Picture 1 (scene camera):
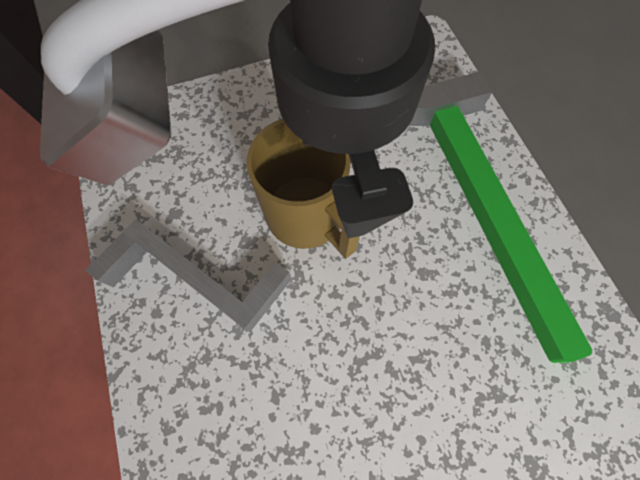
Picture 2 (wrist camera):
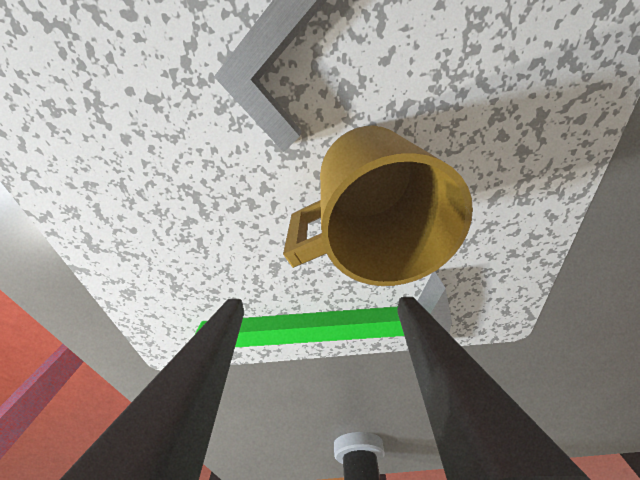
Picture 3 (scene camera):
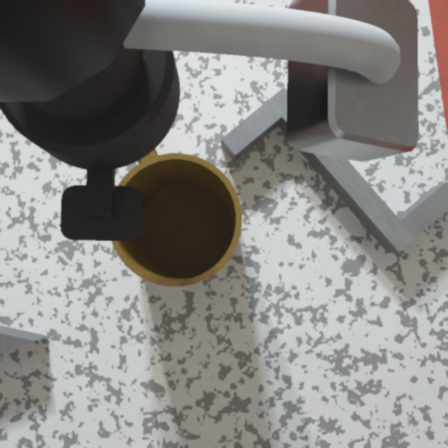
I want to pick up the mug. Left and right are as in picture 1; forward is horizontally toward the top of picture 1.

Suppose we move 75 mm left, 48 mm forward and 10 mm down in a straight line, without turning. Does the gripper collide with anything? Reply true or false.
false
